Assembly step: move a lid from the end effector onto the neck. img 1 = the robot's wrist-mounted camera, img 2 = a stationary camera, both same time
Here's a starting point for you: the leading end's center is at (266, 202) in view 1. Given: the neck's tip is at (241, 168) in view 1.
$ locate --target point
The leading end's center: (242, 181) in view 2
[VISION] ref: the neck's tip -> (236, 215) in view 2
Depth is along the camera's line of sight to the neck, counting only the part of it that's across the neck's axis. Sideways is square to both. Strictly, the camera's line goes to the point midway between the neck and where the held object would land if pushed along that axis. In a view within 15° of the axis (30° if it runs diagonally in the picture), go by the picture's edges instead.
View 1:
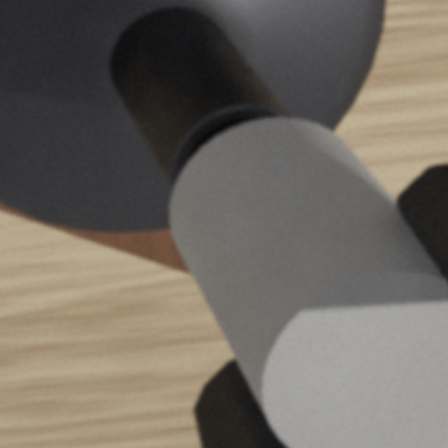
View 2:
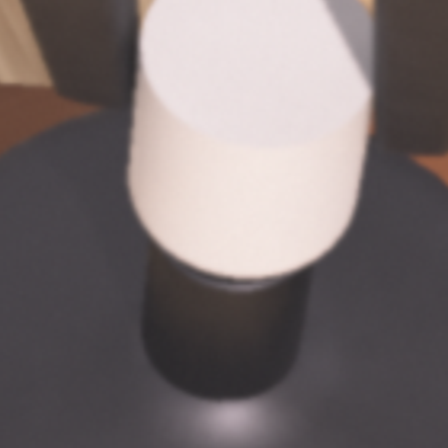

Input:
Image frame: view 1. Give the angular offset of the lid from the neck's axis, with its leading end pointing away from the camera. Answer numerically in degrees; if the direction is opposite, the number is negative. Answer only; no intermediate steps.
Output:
0
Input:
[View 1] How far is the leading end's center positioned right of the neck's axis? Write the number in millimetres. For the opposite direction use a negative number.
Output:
0.1
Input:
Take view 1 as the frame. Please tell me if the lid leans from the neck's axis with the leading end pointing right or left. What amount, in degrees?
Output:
0 degrees
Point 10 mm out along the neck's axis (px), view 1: (289, 239)
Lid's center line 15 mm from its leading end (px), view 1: (349, 326)
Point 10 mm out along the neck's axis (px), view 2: (244, 151)
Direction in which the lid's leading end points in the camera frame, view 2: [-0.02, 0.58, 0.82]
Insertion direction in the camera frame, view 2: [-0.02, 0.57, 0.82]
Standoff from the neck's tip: 5.3 mm
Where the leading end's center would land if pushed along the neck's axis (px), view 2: (238, 214)
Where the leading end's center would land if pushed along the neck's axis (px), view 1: (242, 167)
